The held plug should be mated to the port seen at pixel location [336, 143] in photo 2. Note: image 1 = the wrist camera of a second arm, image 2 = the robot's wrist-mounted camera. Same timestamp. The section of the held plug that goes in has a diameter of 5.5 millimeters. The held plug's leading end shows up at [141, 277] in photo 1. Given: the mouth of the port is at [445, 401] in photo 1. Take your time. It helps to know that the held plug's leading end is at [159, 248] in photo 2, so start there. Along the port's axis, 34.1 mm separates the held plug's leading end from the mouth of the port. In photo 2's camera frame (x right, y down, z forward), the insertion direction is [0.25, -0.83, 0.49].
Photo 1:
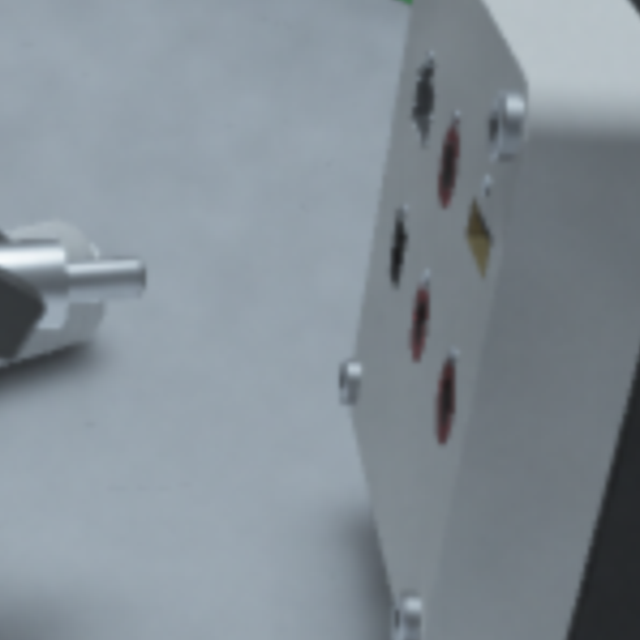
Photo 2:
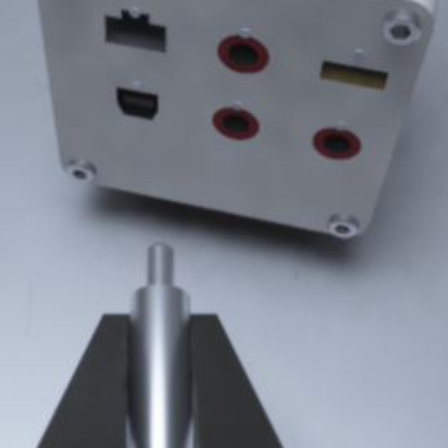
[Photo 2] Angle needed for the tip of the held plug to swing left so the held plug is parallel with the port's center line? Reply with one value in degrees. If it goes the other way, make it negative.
-14.4

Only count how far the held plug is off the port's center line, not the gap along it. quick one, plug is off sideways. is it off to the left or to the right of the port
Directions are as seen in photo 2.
to the left

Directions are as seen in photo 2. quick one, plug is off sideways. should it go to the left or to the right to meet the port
to the right
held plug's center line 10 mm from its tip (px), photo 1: [65, 282]
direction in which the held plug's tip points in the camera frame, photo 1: [0.98, -0.10, 0.16]
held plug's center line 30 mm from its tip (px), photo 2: [159, 394]
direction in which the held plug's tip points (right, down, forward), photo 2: [0.00, -0.87, 0.50]
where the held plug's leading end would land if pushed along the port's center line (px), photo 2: [200, 114]
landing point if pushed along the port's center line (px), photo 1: [412, 290]
